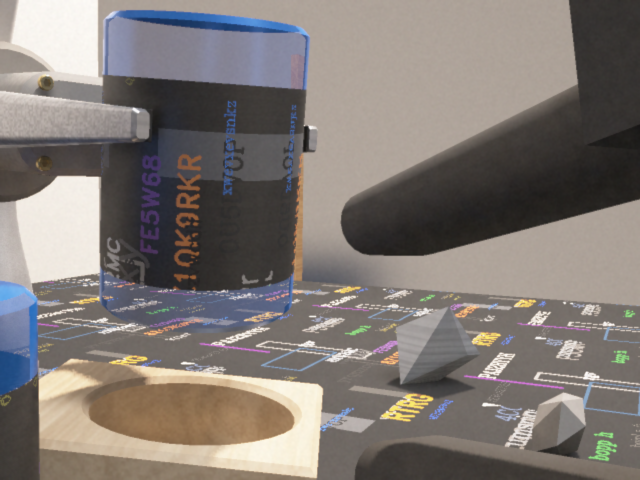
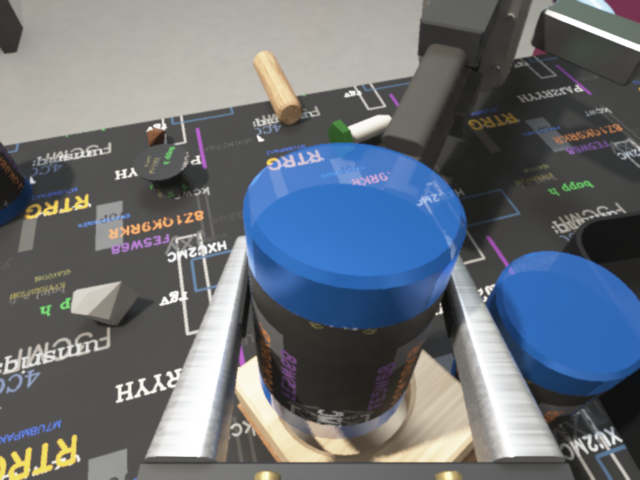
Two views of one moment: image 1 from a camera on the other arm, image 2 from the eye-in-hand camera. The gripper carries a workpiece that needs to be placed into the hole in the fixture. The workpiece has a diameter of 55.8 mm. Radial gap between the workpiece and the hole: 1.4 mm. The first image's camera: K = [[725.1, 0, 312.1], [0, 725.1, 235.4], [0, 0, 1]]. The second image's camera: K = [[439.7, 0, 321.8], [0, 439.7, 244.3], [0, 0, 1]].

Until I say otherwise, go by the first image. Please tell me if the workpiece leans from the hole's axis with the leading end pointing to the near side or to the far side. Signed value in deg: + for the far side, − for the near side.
7

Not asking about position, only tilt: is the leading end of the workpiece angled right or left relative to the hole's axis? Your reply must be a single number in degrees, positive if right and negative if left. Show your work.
Leading end at (197, 304)
50 mm back along its center line: (204, 134)
If it were straight, that would be at (211, 134)
The difference has a component of 7.1 px left
At about 3.53 px/mm, that's 7.1 / 3.53 = 2.0 mm
Its back end leans asin(2.0 / 50) = 2° that way, so its leading end points right
Answer: 2

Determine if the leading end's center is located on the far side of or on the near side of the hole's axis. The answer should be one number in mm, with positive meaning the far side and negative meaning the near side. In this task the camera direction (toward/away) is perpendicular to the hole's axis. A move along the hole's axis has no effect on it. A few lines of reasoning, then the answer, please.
The first image: leading end at (197, 304), hole at (194, 405)
The second image: leading end at (333, 366), hole at (343, 381)
Let g be the gap along the axis, d the offset away from the first image's camera, and s the offset to the right in the first image
s ≈ -1.7 mm
In the first image it looks 29.2 mm out along the axis: 0.95 g + 0.31 d = 29.2
In the second image it looks 5.7 mm out along the axis: 0.42 g - 0.68 d + 0.6 s = 5.7
Solving: g = 28.3 mm, d = 7.6 mm
Answer: 7.6
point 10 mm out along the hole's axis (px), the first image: (197, 371)
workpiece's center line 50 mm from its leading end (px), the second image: (344, 279)
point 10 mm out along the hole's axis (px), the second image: (342, 371)
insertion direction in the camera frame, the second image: [0.06, 0.67, 0.74]
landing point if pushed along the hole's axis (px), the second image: (335, 397)
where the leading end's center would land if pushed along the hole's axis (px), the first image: (189, 397)

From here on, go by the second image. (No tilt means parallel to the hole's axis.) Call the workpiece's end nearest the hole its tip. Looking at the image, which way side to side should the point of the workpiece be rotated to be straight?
Right

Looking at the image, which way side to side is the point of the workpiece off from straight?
Left
